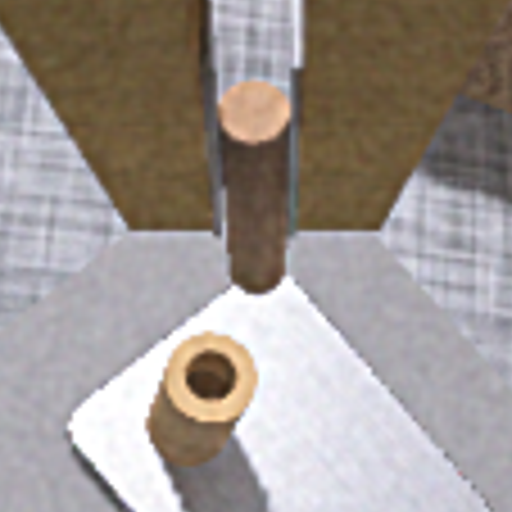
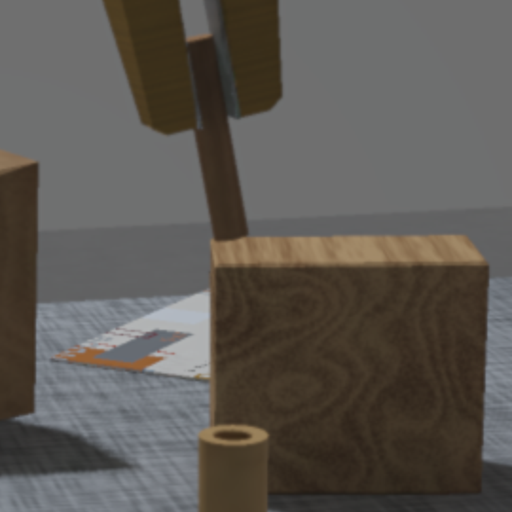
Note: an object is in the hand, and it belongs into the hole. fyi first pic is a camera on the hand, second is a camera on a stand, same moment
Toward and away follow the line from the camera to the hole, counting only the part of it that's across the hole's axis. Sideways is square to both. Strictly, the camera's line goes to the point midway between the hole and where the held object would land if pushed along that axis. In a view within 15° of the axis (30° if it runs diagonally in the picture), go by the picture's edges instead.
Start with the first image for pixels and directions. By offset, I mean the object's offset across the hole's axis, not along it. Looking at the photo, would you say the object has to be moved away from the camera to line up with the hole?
No
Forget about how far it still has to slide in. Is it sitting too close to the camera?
No
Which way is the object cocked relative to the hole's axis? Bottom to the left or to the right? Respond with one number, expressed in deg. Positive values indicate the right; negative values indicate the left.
10
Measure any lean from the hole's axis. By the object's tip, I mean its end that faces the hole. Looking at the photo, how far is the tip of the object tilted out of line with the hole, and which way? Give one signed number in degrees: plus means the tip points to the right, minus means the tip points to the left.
10°
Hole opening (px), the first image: (211, 376)
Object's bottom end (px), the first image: (257, 269)
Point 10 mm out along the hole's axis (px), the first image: (225, 347)
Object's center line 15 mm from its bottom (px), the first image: (255, 195)
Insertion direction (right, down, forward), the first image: [-0.18, 0.16, 0.97]
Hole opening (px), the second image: (233, 434)
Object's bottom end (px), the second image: (231, 237)
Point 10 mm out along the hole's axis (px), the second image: (233, 367)
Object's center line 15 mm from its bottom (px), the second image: (212, 134)
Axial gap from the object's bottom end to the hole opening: 0.0288 m
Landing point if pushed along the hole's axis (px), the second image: (230, 432)
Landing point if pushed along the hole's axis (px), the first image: (211, 364)
